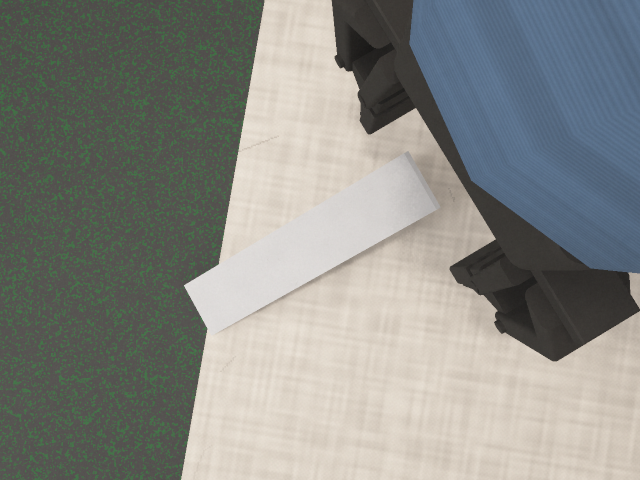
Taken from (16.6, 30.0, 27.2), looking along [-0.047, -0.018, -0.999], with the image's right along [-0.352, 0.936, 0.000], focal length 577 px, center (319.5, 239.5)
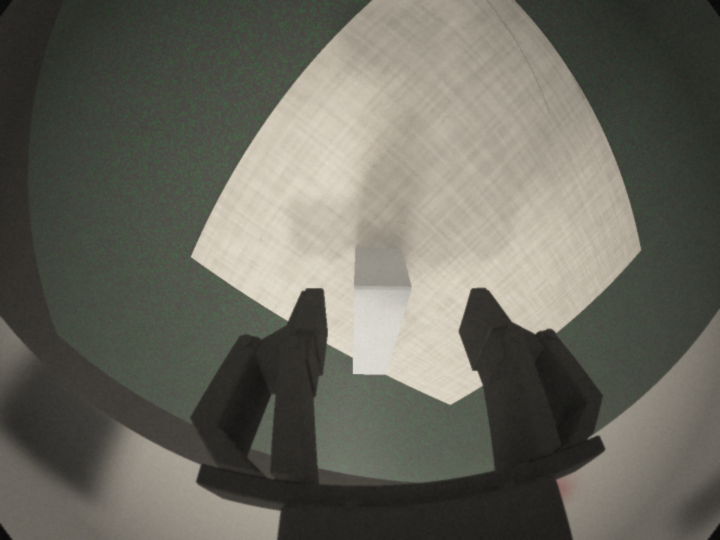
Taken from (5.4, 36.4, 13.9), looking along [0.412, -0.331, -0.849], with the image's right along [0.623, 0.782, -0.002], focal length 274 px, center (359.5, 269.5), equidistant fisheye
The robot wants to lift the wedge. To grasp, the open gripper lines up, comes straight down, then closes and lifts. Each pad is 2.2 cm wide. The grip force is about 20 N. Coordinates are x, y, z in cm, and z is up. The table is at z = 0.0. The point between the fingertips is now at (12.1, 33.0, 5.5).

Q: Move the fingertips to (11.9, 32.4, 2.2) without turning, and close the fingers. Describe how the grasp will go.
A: It's held firmly, and lifts cleanly.

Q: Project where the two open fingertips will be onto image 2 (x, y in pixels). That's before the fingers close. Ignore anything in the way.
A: (321, 274) and (433, 274)

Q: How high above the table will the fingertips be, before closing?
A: 2.2 cm
